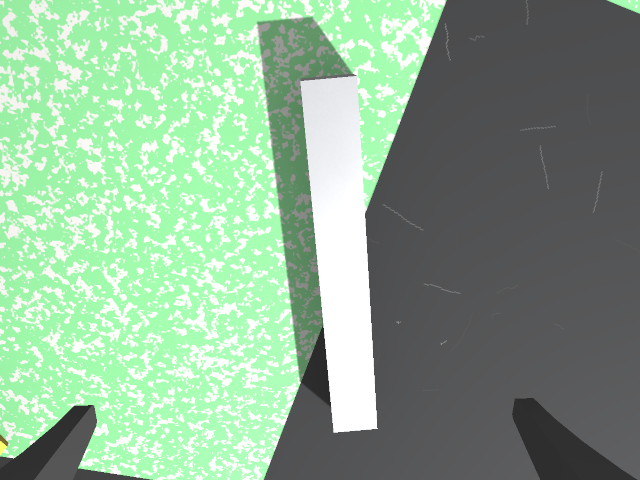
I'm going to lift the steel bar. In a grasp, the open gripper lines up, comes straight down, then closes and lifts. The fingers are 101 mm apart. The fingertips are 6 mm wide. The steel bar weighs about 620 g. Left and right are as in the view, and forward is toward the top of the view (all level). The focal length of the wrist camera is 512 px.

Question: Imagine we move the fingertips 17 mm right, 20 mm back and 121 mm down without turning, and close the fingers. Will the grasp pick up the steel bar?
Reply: Yes

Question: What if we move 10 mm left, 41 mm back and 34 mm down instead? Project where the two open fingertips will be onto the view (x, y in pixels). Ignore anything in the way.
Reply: [122, 446] and [427, 440]

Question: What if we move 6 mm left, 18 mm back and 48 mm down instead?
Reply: [139, 362] and [436, 358]

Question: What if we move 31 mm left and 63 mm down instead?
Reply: [73, 296] and [360, 293]

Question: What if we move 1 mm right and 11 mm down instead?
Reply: [116, 385] and [503, 380]

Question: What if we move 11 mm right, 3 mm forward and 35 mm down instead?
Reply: [176, 327] and [507, 324]

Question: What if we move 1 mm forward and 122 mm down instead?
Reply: [196, 234] and [413, 233]
